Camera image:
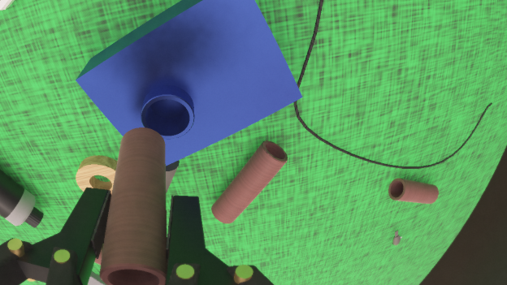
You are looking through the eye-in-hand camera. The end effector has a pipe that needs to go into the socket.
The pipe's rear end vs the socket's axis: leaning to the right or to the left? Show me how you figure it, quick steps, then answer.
Tip at (143, 145)
50 mm back along its center line: (135, 239)
If it were straight, that would be at (127, 240)
The difference has a component of 8.1 px to the right
At about 3.13 px/mm, that's 8.1 / 3.13 = 2.6 mm
Its rear end leans asin(2.6 / 50) = 3° that way, so its tip points to the left
Answer: right

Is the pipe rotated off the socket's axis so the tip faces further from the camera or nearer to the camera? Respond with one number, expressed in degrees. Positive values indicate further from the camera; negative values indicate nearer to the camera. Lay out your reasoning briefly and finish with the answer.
Tip at (143, 145)
50 mm back along its center line: (135, 239)
If it were straight, that would be at (127, 240)
The difference has a component of 1.5 px nearer to the camera
At about 1.6 px/mm, that's 1.5 / 1.6 = 0.9 mm
Its rear end leans asin(0.9 / 50) = 1° that way, so its tip points further from the camera
Answer: 1

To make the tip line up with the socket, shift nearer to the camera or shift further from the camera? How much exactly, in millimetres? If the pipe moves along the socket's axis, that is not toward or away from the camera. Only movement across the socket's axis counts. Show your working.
Tip at (143, 145), socket at (167, 118)
Gap along the axis ≈ 9.0 mm
Pushed straight in, it lands at (145, 133)
Its miss has a component of 18.1 px further from the camera
Scale that way ≈ 1.76 px/mm
Offset = 18.1 / 1.76 = 10.3 mm
Answer: nearer, 10.3 mm

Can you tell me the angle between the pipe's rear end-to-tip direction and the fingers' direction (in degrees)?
7°
